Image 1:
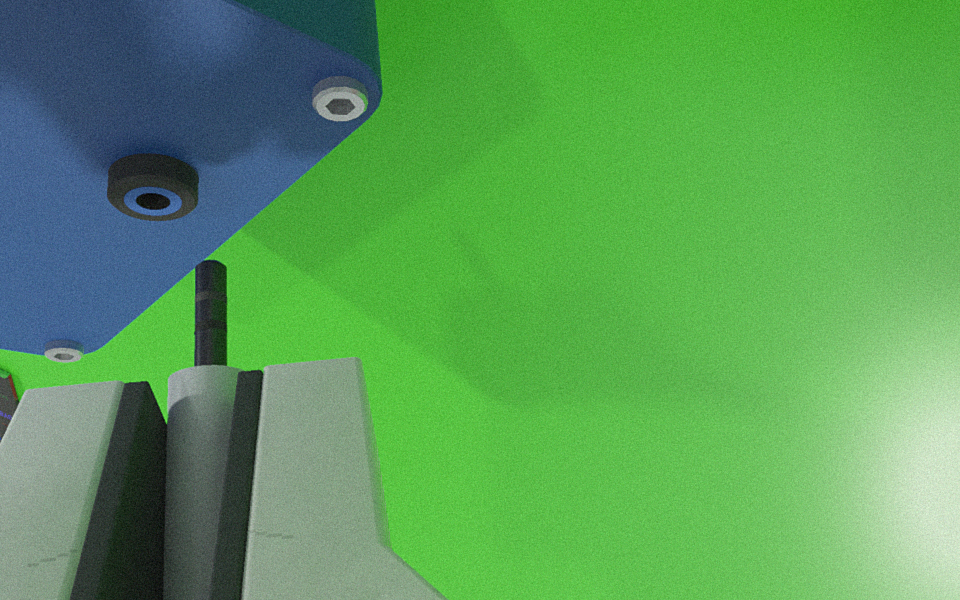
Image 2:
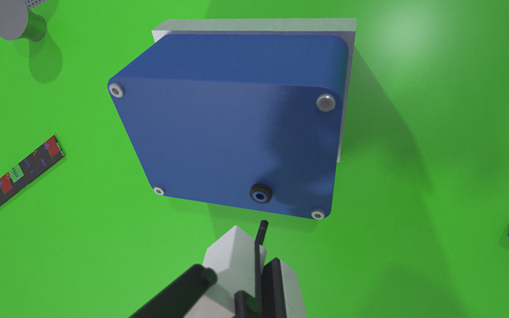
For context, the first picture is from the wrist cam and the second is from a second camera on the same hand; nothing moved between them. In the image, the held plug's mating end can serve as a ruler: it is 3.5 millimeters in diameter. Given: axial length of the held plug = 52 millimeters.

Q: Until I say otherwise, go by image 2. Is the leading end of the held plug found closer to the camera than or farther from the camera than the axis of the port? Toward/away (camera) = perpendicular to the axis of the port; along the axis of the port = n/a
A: Farther

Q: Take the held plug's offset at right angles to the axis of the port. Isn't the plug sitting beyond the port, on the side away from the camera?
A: Yes

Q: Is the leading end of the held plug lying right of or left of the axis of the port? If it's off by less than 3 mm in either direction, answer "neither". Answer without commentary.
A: Right

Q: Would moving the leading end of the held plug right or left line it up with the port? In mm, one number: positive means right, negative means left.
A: -5.4

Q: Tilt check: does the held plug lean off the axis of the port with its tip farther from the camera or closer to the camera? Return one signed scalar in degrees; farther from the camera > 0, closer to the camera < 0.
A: -0.6
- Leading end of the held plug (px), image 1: (211, 264)
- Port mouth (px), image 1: (153, 201)
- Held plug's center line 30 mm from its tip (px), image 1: (210, 529)
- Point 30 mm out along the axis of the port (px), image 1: (142, 449)
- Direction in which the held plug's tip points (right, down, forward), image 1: [-0.12, -0.91, 0.40]
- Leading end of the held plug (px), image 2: (265, 221)
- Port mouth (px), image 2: (259, 196)
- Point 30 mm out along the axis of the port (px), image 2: (239, 256)
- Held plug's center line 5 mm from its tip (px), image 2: (262, 231)
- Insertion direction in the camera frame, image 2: [0.26, -0.65, 0.71]
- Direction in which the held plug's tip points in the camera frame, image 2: [0.26, -0.66, 0.70]
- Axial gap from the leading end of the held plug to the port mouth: 8.8 mm
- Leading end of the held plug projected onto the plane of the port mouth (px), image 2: (269, 205)
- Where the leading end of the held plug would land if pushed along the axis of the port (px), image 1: (211, 198)
